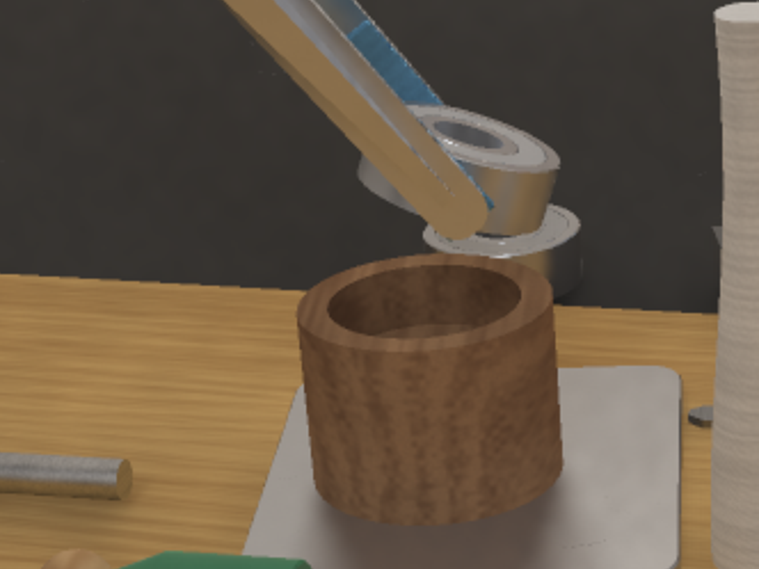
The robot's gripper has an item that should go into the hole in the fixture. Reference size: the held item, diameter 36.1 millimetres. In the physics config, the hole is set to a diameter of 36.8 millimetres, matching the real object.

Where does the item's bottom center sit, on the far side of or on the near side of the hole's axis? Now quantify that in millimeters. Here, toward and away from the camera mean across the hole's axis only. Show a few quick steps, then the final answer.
Bottom at (449, 197), hole at (424, 300)
Gap along the axis ≈ 17.9 mm
Pushed straight in, it lands at (456, 285)
Its miss has a component of 12.2 px to the far side
Scale that way ≈ 1.95 px/mm
Offset = 12.2 / 1.95 = 6.3 mm
=> Far side, 6.3 mm
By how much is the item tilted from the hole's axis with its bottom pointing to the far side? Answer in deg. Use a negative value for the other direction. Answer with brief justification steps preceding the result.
If it were straight, the item would be seen about 70° from end-on
It's seen about 74° from end-on
Its rear end leans 74 - 70 = 4° to the far side, so its bottom points to the near side
=> -4
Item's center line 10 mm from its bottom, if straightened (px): (445, 146)
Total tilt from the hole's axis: 21 degrees
